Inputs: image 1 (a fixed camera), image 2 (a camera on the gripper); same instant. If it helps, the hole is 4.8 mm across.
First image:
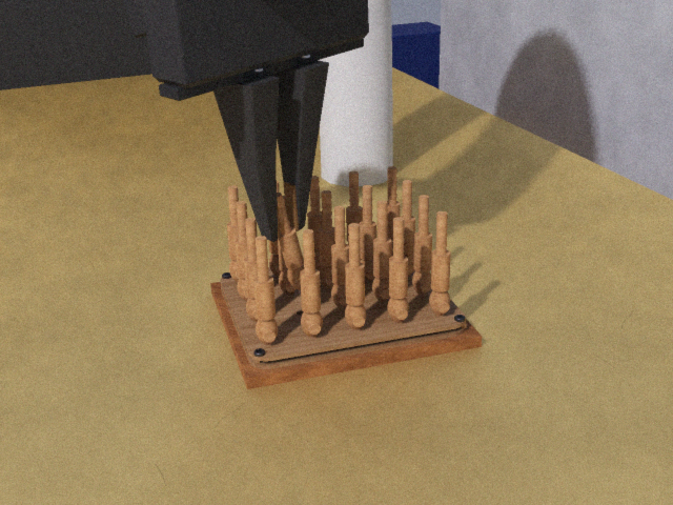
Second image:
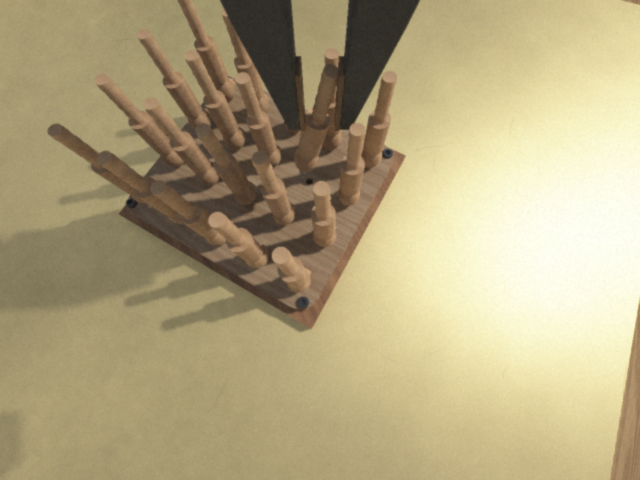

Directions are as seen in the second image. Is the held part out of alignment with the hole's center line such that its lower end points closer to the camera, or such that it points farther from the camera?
farther
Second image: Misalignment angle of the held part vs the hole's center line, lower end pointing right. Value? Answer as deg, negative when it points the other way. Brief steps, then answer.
Lower end at [302, 171]
50 mm back along its center line: [319, 113]
If it were straight, that would be at [291, 110]
The difference has a component of 27.7 px right
At about 2.39 px/mm, that's 27.7 / 2.39 = 11.6 mm
Its top leans asin(11.6 / 50) = 13° that way, so its lower end points left
Answer: -13
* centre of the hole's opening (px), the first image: [300, 313]
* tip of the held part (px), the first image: [303, 293]
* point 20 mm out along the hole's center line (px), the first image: [298, 284]
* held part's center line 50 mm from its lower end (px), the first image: [284, 226]
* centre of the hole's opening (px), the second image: [309, 181]
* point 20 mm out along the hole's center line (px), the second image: [306, 163]
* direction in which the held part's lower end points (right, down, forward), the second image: [-0.20, 0.27, 0.94]
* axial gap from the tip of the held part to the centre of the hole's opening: 12.1 mm
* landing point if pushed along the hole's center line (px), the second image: [304, 181]
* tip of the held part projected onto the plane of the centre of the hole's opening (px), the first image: [304, 311]
